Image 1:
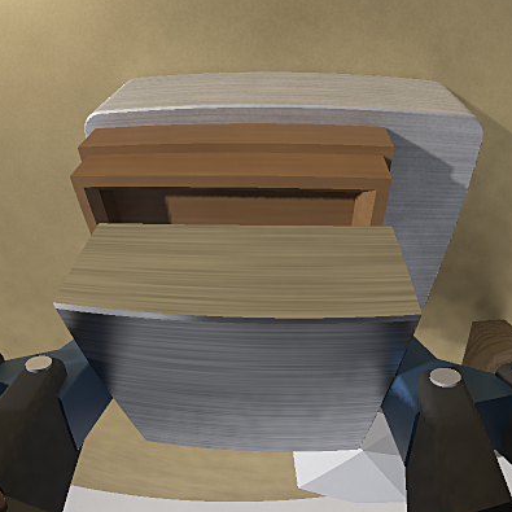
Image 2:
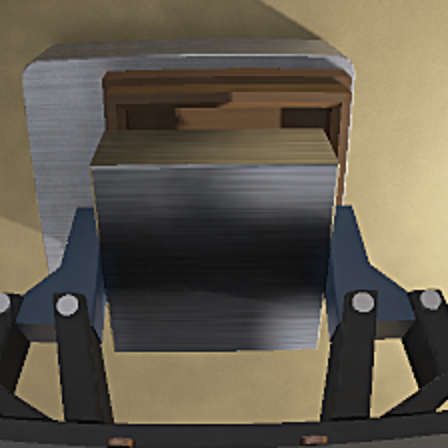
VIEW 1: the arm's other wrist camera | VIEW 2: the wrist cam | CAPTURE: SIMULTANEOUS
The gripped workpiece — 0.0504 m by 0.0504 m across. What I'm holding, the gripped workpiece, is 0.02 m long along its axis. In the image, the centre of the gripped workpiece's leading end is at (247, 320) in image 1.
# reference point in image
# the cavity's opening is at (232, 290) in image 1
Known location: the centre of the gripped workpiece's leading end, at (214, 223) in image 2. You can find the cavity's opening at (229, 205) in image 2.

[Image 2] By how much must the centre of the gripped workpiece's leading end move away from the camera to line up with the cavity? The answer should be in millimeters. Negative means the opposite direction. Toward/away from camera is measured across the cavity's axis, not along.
-0.3
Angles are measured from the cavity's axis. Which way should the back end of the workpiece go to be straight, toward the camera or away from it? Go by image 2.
Toward the camera, by 3°.
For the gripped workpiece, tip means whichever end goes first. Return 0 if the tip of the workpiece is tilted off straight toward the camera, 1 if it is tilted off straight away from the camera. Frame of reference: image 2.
0
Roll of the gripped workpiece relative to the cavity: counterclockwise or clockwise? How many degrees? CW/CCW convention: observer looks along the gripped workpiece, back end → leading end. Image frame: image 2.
0 degrees
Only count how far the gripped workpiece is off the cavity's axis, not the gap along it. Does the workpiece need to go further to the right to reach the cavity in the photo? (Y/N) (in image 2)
Y
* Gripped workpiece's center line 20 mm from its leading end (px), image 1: (240, 407)
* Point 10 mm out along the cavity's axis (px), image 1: (227, 326)
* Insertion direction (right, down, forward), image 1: [0.03, -0.61, 0.79]
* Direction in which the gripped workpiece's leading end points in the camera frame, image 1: [0.01, -0.57, 0.82]
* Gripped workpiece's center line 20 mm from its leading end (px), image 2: (215, 269)
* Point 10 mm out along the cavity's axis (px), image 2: (231, 222)
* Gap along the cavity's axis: 8.7 mm
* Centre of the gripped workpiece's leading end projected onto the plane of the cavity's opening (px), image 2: (213, 207)
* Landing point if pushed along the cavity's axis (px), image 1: (251, 289)
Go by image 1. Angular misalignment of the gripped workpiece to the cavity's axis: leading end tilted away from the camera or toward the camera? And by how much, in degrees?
Away, 3 degrees
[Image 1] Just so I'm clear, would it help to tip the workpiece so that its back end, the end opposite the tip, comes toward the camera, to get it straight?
No
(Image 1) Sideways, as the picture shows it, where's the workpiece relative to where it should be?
Too far right
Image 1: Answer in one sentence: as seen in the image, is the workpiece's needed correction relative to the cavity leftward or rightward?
Its needed correction is leftward.
